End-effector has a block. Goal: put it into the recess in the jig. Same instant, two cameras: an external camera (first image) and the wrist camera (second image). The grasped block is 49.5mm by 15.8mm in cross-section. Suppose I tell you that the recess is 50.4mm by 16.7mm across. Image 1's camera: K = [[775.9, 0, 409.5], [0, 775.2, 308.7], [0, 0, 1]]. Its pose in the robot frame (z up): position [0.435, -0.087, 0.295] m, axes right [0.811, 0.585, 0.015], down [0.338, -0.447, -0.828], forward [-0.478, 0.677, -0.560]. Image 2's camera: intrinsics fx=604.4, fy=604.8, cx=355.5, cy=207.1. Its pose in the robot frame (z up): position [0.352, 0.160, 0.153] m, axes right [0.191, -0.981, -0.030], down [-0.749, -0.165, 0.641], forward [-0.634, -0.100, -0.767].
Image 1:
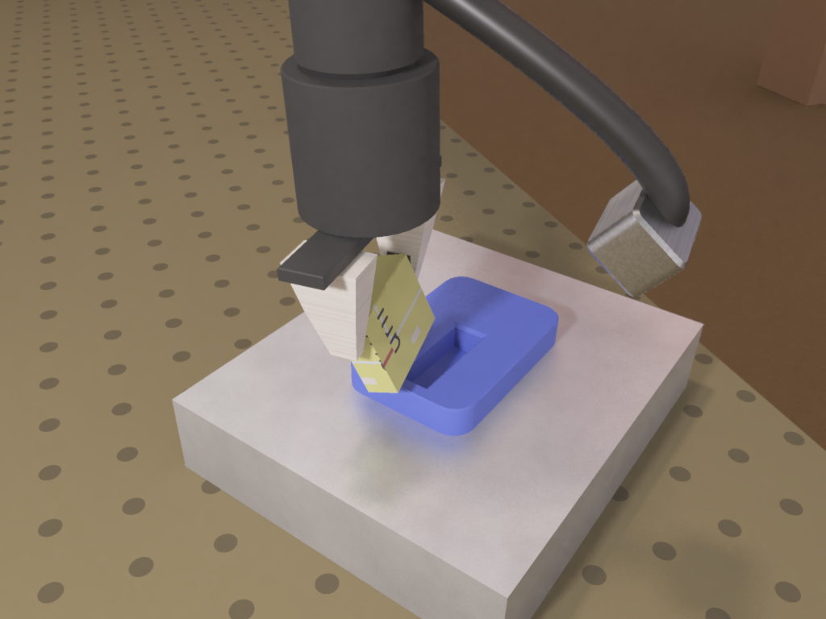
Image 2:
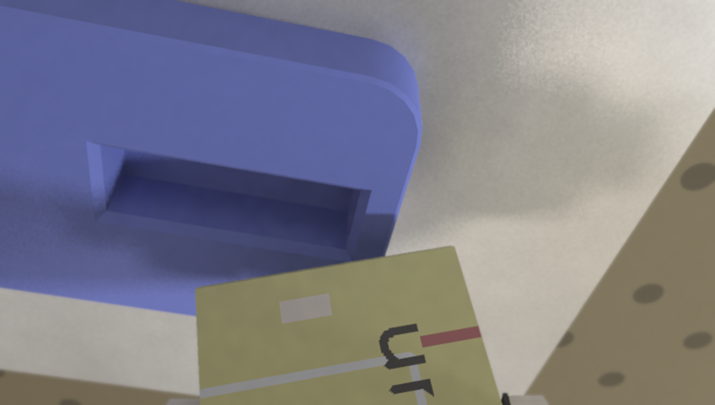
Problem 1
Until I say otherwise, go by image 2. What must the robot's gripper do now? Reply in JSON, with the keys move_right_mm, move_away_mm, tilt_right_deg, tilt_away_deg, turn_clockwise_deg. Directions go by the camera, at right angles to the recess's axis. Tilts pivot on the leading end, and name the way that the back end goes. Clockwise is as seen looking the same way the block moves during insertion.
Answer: {"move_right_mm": -22.2, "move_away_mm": -7.0, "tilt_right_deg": -15, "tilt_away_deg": -16, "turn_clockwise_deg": 13}
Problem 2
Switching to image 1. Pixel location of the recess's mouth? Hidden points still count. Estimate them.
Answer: (441, 353)
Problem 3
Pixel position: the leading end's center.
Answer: (403, 354)
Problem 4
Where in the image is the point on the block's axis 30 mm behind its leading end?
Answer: (379, 308)
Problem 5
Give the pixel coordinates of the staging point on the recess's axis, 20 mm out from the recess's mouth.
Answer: (443, 320)
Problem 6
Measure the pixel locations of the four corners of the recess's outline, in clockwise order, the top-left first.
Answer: (397, 372), (455, 324), (482, 335), (426, 386)
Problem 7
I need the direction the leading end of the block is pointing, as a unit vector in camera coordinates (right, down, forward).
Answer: [0.35, 0.74, 0.57]
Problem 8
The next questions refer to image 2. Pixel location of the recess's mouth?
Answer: (229, 206)
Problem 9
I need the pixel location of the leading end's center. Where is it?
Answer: (328, 281)
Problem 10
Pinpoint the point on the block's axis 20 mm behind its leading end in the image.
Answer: (345, 380)
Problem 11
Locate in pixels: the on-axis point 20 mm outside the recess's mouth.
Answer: (207, 279)
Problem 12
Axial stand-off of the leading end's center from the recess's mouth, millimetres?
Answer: 9 mm
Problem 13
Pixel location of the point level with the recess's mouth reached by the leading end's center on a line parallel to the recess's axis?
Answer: (331, 250)
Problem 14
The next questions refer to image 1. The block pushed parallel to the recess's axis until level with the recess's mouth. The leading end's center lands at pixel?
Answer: (403, 369)
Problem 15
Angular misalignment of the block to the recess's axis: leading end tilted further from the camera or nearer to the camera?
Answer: further
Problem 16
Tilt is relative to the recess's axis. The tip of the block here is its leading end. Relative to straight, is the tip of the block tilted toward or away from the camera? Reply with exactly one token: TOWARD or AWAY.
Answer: AWAY
